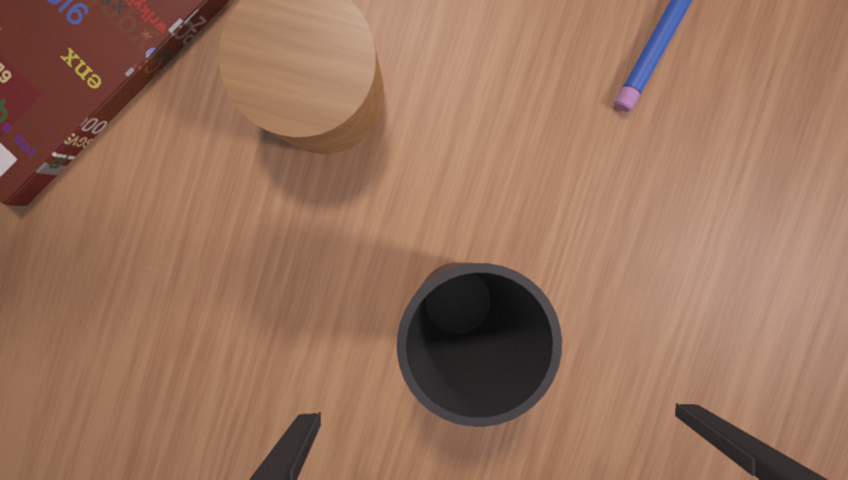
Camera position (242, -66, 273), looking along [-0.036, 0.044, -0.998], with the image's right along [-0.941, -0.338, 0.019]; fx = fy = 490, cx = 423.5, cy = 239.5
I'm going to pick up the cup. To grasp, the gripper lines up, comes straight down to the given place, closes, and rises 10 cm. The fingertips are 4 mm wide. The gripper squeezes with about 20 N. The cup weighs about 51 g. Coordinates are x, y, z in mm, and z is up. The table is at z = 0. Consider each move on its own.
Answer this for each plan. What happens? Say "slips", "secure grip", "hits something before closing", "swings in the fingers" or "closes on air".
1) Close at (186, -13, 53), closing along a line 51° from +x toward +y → slips
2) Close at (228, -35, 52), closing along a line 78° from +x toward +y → slips
